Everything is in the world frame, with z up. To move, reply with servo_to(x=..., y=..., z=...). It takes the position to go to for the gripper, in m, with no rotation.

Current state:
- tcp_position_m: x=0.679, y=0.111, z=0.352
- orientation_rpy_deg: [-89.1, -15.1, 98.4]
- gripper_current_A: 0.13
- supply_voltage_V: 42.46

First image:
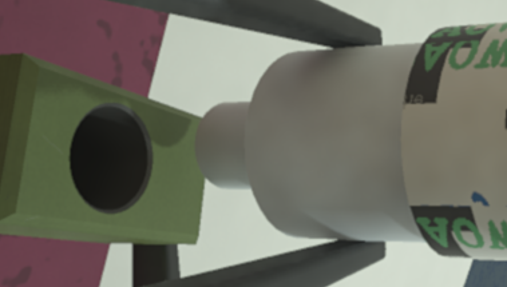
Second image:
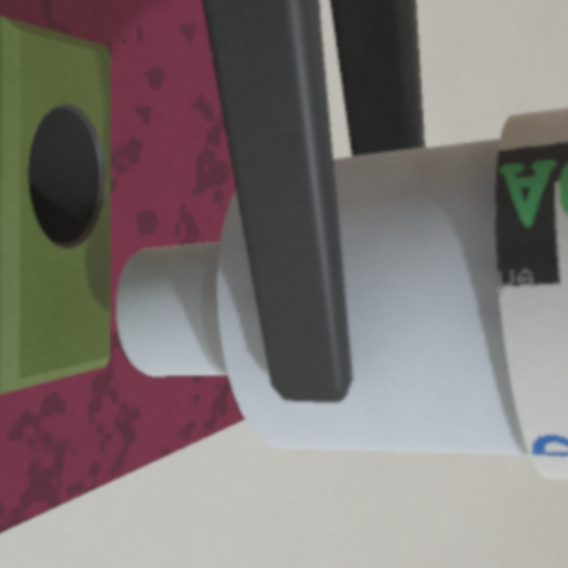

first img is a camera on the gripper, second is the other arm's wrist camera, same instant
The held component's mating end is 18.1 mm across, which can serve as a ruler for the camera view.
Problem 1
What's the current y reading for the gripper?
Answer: 0.111 m

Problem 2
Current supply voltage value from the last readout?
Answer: 42.46 V

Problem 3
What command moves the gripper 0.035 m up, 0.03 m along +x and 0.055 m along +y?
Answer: servo_to(x=0.709, y=0.166, z=0.387)
